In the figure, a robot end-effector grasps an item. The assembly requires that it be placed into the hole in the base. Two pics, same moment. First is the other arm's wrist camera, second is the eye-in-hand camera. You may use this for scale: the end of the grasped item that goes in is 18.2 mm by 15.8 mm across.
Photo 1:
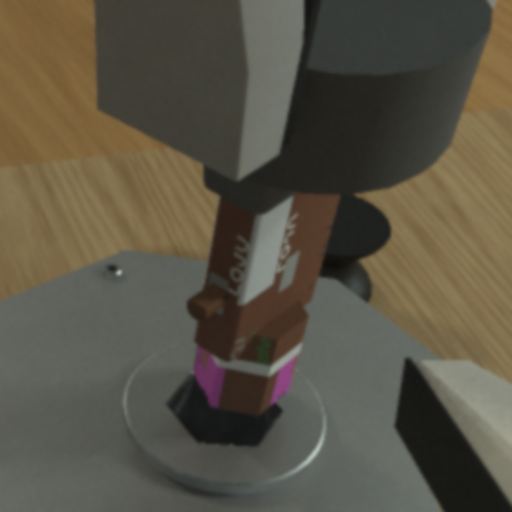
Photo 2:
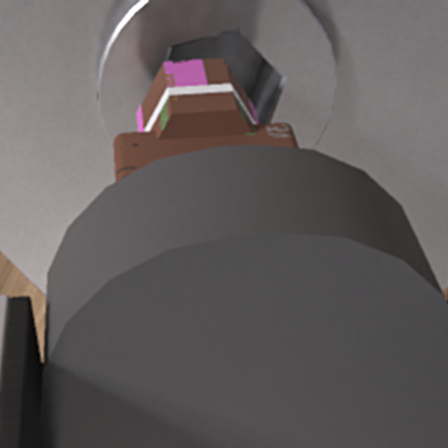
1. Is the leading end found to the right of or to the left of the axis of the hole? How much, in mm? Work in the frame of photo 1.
1.9 mm right
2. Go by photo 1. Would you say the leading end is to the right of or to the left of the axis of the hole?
right
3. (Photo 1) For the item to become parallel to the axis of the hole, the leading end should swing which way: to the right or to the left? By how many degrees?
0 degrees
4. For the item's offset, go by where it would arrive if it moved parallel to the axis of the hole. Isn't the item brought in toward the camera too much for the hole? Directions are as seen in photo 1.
No
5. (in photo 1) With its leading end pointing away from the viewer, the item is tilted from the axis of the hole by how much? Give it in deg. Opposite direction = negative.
0
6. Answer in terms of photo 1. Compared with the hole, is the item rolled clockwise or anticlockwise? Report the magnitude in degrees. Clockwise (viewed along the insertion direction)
12 degrees clockwise
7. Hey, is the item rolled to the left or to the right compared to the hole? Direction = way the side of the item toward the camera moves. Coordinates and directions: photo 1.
left
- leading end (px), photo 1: [239, 383]
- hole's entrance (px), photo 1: [224, 407]
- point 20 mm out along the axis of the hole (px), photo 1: [241, 328]
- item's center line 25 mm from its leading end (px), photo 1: [262, 280]
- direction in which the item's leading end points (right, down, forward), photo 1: [-0.03, 0.70, 0.72]
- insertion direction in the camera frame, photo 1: [-0.03, 0.70, 0.72]
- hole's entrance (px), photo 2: [217, 95]
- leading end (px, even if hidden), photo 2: [194, 106]
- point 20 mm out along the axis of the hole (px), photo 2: [231, 152]
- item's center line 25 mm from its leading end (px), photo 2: [209, 182]
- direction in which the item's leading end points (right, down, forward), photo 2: [-0.07, -0.64, 0.77]
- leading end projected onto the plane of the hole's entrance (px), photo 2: [192, 97]
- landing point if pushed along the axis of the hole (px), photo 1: [236, 396]
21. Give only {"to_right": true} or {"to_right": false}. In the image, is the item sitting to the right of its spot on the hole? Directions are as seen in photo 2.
{"to_right": false}
